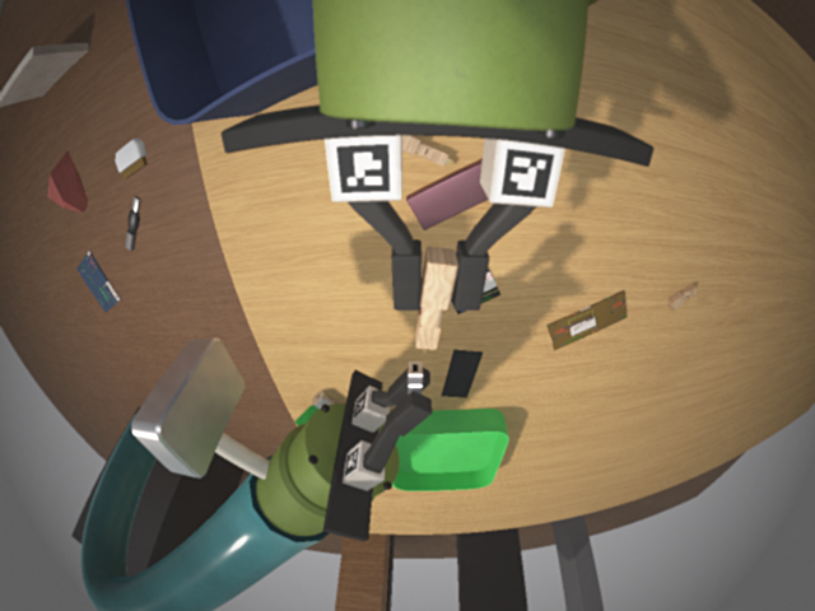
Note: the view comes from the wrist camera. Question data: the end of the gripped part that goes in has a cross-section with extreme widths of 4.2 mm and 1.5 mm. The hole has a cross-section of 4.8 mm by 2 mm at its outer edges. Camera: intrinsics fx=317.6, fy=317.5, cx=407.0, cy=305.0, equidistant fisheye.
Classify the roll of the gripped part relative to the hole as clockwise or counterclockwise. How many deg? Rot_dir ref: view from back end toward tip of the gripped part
Can't tell exactly from this view: somewhere between 33° clockwise and 9° counterclockwise. A closer look or another angle would help.

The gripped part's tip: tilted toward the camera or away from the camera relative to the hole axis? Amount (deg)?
Away, 4°

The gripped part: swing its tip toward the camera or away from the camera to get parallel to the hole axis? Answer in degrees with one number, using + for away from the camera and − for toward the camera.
-4

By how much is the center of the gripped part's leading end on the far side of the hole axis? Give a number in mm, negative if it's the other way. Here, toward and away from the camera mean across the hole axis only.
-0.7

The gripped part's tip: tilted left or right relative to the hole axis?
Left

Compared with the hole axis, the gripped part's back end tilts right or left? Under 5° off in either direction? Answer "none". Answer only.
Right
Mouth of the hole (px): (415, 368)
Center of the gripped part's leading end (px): (424, 349)
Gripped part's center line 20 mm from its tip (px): (432, 308)
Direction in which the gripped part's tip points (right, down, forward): [-0.11, 0.80, 0.60]
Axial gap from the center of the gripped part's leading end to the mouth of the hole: 10.3 mm
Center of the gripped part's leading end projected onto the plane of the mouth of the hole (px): (423, 369)
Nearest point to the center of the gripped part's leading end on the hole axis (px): (415, 348)
